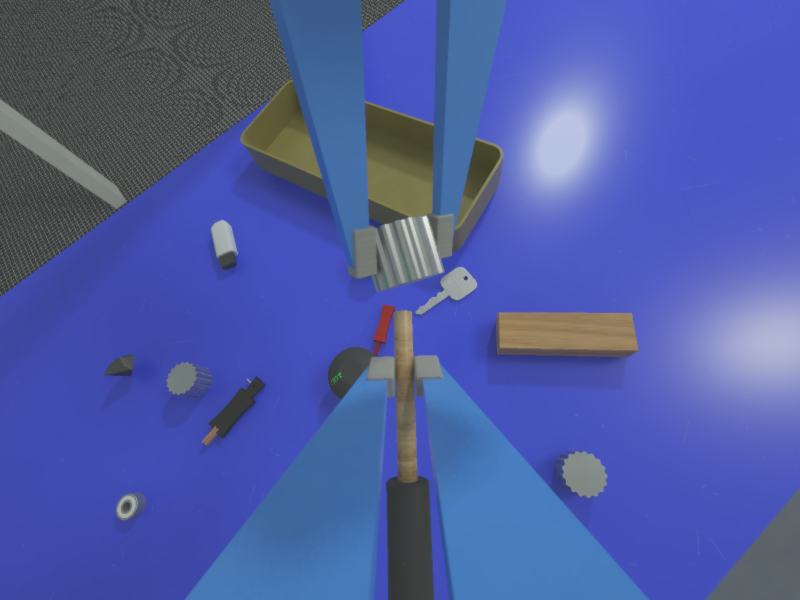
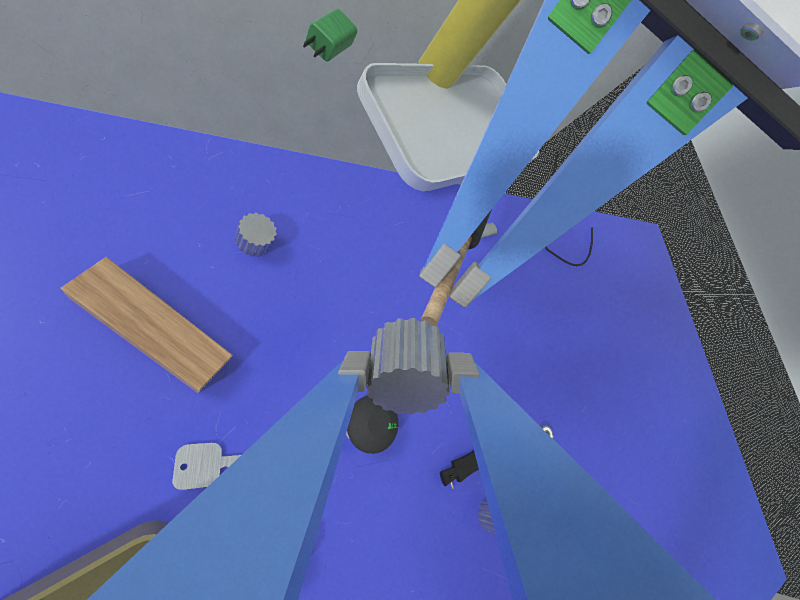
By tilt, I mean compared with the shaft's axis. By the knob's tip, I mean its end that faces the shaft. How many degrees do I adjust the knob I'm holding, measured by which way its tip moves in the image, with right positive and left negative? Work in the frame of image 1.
-15°
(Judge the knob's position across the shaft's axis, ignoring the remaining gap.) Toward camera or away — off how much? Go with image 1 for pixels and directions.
2.1 mm away from the camera.
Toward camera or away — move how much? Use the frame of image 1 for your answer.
2.1 mm toward the camera.
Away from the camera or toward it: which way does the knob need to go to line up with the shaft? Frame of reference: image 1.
toward
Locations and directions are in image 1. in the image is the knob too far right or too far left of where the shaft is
too far right
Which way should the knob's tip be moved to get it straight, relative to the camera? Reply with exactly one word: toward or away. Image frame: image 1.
toward
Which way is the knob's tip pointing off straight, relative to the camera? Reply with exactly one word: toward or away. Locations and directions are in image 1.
away
